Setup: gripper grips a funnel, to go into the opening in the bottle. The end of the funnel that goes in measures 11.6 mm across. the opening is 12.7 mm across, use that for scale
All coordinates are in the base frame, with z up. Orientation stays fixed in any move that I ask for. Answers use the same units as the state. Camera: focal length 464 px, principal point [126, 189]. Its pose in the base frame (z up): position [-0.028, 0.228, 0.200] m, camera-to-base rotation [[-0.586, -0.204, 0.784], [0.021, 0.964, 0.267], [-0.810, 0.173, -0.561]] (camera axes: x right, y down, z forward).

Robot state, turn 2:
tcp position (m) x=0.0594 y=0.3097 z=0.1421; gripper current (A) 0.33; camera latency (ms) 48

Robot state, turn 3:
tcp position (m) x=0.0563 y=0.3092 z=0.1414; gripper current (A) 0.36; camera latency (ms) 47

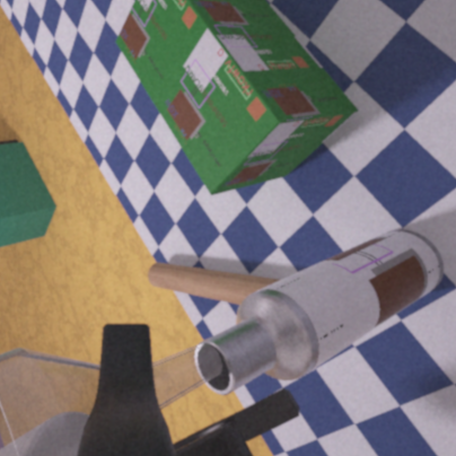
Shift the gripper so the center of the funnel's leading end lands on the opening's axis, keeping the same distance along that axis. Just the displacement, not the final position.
x=-0.0007 y=0.0030 z=0.0000
